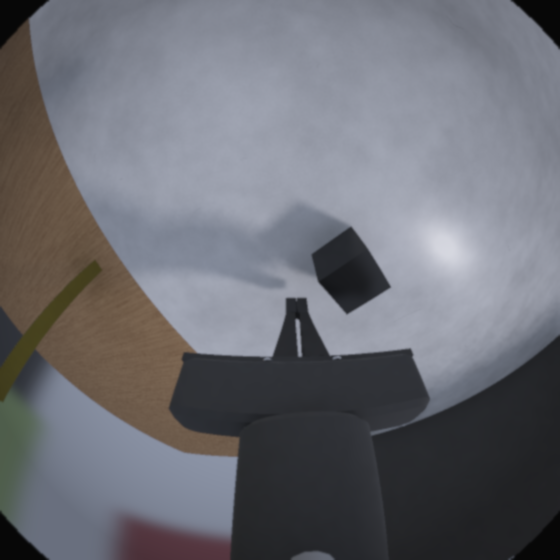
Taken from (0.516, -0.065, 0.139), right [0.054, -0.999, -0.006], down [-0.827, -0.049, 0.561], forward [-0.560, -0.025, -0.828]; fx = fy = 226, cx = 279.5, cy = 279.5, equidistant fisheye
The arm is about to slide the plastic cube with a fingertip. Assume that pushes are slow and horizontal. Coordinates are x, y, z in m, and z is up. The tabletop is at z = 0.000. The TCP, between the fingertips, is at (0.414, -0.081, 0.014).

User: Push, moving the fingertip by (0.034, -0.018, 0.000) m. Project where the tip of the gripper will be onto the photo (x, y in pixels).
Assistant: (329, 262)

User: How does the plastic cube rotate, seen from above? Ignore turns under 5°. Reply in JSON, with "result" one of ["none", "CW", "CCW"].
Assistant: {"result": "CW"}
